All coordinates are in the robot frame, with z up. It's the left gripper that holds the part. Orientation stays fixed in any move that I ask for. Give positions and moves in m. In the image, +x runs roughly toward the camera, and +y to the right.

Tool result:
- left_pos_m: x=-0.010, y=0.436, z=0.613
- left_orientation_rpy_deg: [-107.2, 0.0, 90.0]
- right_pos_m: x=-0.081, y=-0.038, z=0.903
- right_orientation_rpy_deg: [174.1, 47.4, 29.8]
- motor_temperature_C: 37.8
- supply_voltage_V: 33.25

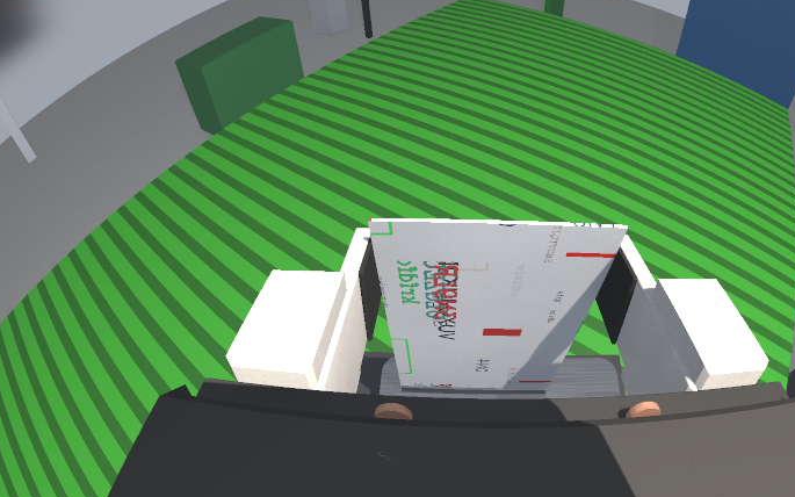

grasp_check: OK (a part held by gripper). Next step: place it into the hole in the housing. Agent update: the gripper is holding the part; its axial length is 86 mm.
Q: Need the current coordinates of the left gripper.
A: x=-0.010, y=0.436, z=0.613
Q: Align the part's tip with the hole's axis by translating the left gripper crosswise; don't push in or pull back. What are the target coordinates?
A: x=-0.010, y=0.436, z=0.613
